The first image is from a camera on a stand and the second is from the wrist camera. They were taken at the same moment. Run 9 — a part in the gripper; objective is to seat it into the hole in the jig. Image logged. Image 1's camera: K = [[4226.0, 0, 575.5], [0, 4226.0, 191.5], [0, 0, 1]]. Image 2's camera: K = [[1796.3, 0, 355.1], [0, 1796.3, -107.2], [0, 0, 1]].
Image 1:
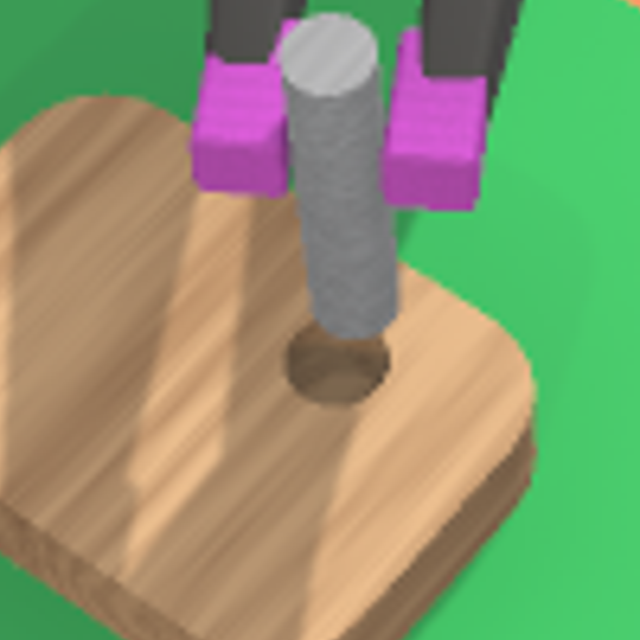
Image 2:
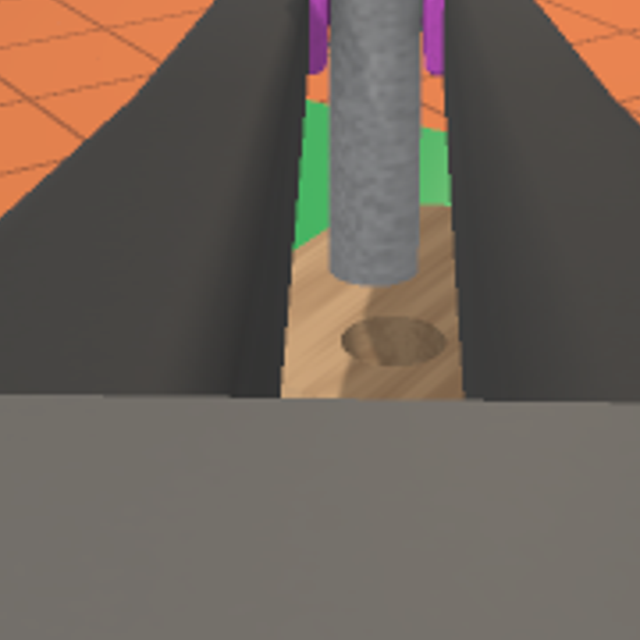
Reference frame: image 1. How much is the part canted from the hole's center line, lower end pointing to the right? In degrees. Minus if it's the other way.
1
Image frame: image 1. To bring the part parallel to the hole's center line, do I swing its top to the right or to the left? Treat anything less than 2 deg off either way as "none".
none
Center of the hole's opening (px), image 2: (393, 340)
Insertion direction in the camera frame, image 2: [-0.01, 0.97, 0.24]
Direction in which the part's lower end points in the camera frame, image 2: [-0.01, 0.98, 0.20]
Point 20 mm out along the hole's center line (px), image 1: (326, 253)
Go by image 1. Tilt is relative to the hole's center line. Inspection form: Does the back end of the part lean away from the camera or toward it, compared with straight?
The back end leans 2° toward the camera.
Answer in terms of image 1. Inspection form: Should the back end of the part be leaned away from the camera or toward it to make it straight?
The back end should be leaned 2° away from the camera.
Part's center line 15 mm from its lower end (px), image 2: (374, 127)
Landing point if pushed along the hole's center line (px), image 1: (359, 348)
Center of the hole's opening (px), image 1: (336, 361)
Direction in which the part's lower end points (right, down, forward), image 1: [0.01, 0.53, 0.85]
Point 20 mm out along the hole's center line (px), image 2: (395, 160)
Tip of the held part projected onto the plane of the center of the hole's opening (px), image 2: (372, 348)
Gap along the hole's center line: 9.0 mm
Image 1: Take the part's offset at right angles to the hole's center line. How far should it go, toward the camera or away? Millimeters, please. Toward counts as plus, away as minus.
+1.3 mm
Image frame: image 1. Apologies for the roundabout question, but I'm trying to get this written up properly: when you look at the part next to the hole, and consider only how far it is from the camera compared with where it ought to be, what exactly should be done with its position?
Move it closer to the camera
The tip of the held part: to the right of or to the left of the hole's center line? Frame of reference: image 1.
Right
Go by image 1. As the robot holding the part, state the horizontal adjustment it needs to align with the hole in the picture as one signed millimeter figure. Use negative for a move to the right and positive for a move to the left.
+2.5 mm
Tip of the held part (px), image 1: (355, 300)
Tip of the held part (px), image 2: (373, 267)
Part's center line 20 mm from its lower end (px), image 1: (344, 196)
